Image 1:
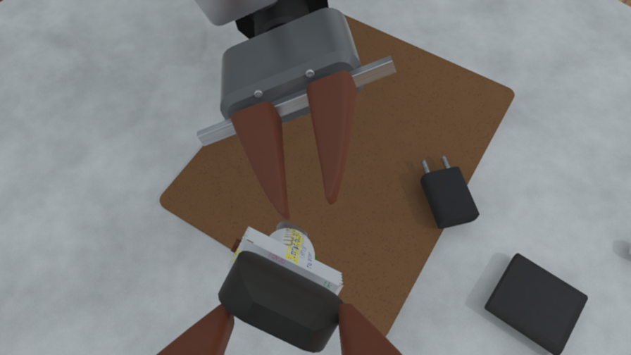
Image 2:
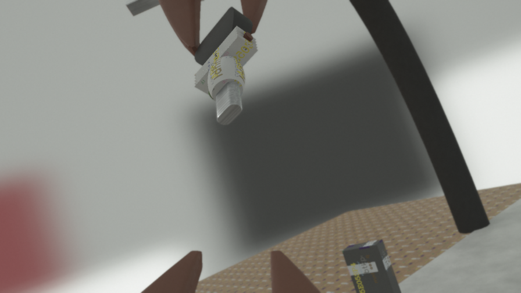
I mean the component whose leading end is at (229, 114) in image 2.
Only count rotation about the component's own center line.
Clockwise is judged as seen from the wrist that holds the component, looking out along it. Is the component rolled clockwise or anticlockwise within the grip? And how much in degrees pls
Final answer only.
28° clockwise

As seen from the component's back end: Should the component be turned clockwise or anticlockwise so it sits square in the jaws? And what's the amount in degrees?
28° anticlockwise

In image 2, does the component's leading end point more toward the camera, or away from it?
toward

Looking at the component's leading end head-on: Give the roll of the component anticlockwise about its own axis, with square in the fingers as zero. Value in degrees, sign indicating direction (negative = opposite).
+28
